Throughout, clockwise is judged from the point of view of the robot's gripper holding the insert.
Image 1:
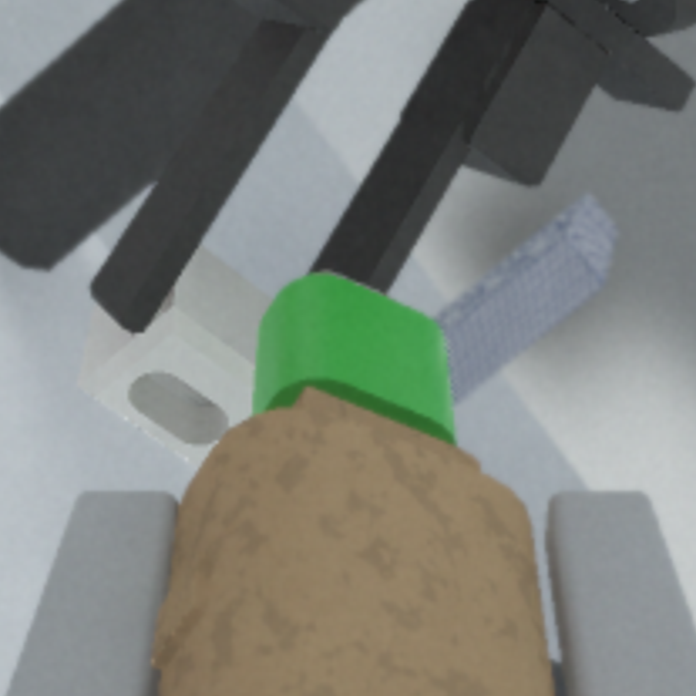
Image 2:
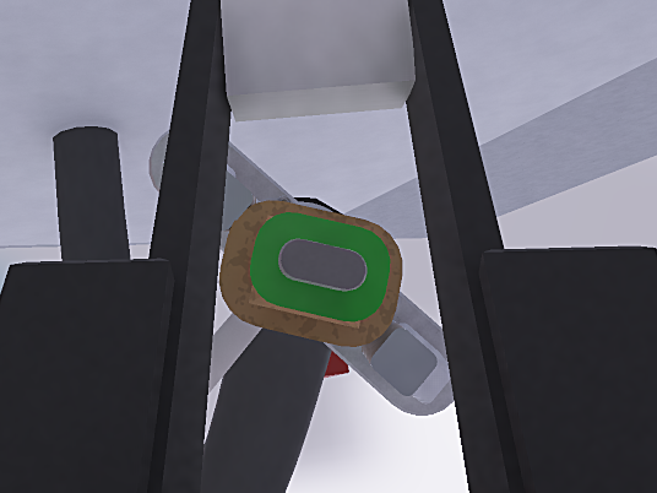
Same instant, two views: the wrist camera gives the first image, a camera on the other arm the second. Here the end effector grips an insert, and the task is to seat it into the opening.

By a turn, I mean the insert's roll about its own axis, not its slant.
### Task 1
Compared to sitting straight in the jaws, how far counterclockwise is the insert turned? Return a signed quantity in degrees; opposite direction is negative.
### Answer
-29
